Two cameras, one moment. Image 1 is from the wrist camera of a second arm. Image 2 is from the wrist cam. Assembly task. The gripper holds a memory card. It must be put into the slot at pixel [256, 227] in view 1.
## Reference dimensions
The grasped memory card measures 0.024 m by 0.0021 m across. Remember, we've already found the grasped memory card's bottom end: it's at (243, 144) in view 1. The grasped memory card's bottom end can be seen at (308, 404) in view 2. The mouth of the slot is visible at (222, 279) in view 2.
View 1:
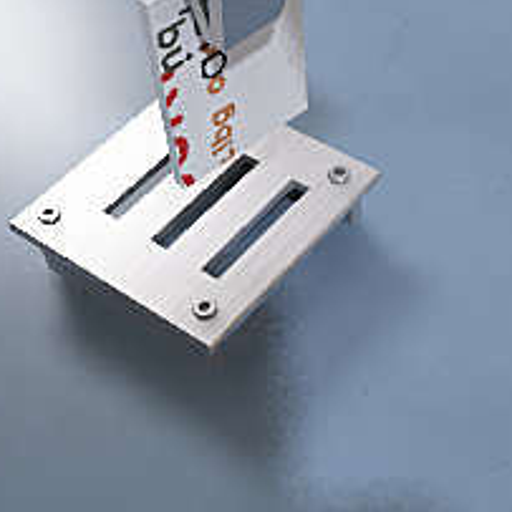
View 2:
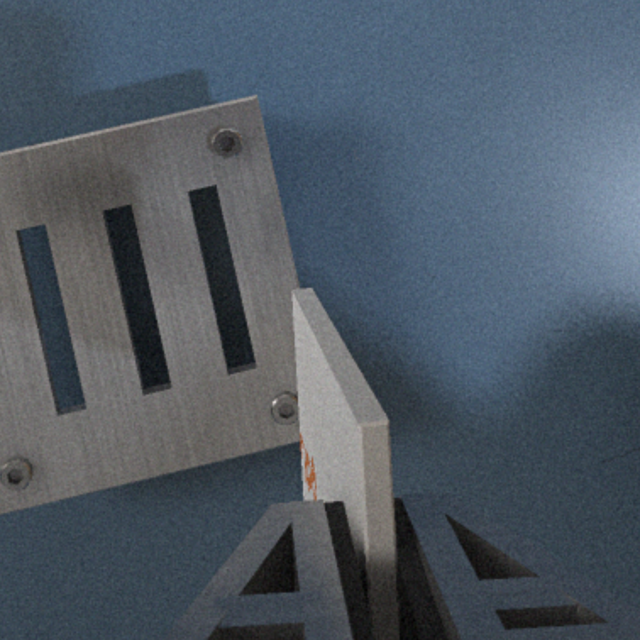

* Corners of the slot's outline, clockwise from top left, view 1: (199, 269), (292, 178), (310, 187), (217, 280)
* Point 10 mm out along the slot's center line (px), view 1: (249, 188)
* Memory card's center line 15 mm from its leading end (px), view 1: (233, 65)
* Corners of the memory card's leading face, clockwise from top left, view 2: (291, 289), (311, 287), (324, 520), (304, 523)
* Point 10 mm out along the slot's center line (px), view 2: (223, 303)
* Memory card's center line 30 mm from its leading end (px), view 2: (377, 588)
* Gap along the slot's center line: 29.2 mm
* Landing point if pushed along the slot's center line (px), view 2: (284, 311)
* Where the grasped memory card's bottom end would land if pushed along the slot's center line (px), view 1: (266, 268)
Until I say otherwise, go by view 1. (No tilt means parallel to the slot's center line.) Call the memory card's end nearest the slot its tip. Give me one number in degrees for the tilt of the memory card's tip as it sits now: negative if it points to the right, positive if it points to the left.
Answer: +2°
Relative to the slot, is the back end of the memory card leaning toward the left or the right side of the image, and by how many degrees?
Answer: Toward the right side, 2 degrees
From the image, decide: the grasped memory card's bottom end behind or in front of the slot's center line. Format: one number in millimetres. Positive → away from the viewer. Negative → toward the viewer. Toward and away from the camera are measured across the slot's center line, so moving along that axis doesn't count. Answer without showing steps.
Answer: -9.7
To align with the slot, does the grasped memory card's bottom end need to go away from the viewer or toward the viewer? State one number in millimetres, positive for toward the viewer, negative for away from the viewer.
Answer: -9.7
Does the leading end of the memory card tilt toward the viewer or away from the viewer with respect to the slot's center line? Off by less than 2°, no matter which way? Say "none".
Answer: none
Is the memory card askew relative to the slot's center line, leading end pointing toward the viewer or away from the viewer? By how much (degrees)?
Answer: Away, 1°
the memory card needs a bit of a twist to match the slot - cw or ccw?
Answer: ccw
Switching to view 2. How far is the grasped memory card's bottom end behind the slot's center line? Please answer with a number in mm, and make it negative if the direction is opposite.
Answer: 5.7
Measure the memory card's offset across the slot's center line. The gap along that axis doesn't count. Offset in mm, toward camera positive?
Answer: -5.7 mm
